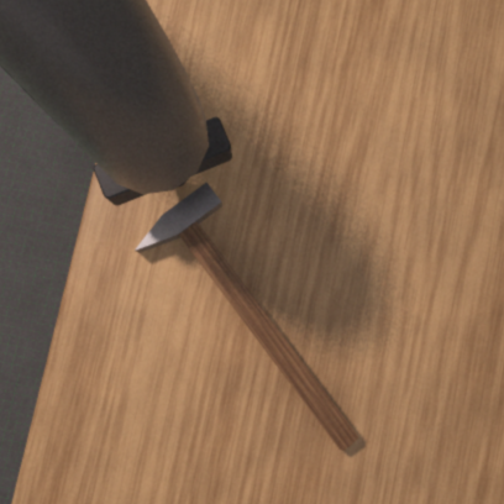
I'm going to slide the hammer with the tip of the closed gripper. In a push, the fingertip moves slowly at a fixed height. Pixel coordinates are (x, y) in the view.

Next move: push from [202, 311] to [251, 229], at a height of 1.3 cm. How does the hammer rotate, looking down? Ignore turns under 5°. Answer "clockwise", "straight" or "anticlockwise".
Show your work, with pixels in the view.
In the view, it goes mostly up.
The center of mass is at [196, 235].
The push's line passes right of the center of mass.
Pushing up, right of the center of mass, turns it counterclockwise.
Answer: anticlockwise
